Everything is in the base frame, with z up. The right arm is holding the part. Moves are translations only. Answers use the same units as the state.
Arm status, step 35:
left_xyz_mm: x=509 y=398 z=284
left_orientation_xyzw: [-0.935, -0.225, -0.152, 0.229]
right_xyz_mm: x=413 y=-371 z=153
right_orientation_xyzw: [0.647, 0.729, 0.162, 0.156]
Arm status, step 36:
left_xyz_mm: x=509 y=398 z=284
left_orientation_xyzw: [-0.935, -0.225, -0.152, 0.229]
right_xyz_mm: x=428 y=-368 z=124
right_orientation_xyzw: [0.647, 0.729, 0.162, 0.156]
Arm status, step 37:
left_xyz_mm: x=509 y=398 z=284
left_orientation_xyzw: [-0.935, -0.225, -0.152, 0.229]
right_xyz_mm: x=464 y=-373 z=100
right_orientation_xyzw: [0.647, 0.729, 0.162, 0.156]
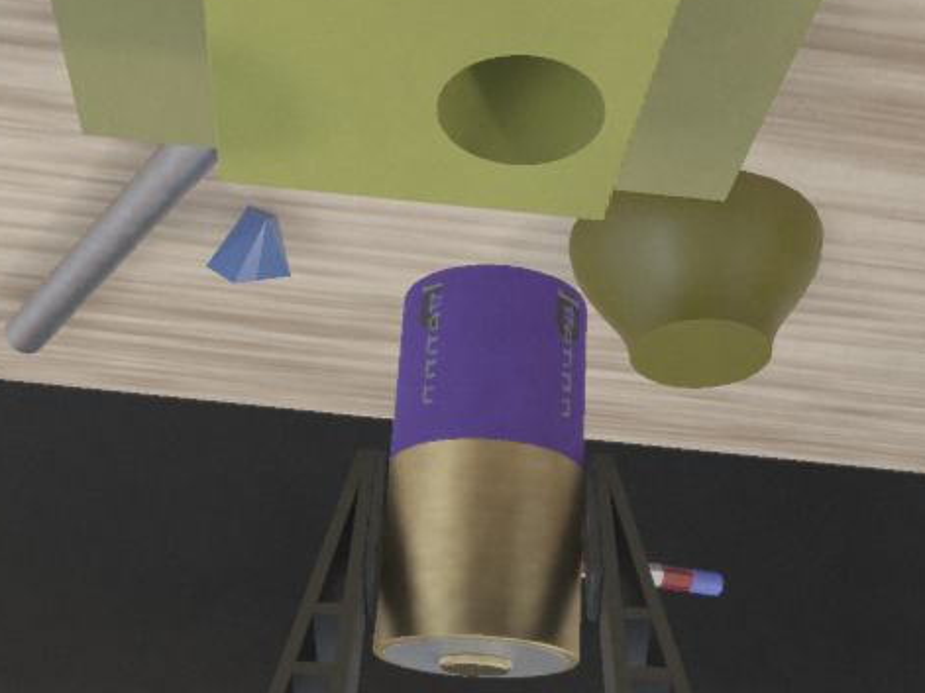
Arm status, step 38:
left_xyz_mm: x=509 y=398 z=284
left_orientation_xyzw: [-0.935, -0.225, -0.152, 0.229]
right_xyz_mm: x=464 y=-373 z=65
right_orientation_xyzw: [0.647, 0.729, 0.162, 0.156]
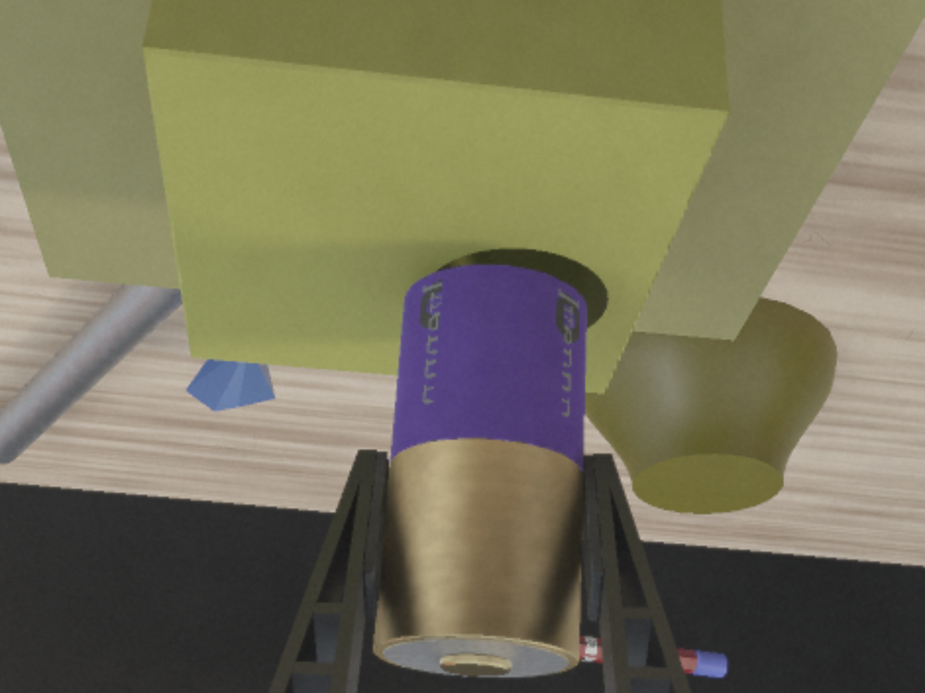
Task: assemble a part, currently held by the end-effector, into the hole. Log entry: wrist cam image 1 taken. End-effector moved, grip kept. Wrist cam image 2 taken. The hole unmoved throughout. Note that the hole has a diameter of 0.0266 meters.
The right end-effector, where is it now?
x=464 y=-373 z=65
